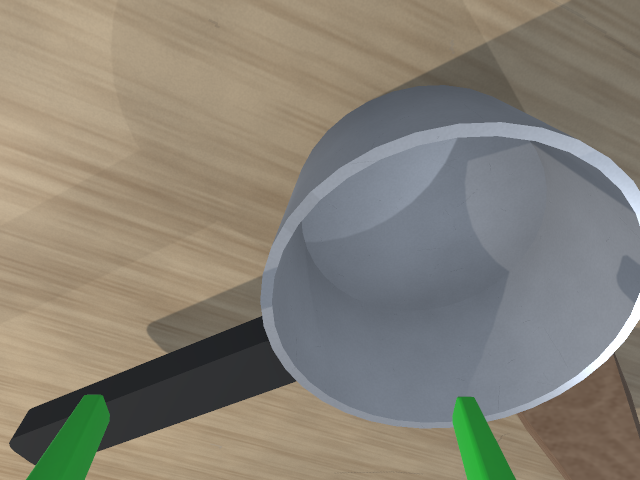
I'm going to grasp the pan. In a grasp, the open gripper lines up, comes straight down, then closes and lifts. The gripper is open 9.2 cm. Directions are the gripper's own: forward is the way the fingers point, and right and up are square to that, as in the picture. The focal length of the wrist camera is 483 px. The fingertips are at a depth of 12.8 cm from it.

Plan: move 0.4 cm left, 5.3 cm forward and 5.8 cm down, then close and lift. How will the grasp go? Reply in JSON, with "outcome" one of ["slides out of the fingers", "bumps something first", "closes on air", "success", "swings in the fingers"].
{"outcome": "bumps something first"}

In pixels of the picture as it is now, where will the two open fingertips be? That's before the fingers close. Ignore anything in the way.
(175, 390) and (394, 392)

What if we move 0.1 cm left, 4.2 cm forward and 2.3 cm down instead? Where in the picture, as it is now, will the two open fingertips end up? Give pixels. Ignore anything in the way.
(162, 348) and (415, 350)

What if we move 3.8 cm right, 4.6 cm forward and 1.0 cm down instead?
(268, 315) and (526, 316)

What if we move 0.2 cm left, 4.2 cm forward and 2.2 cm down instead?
(158, 349) and (412, 351)
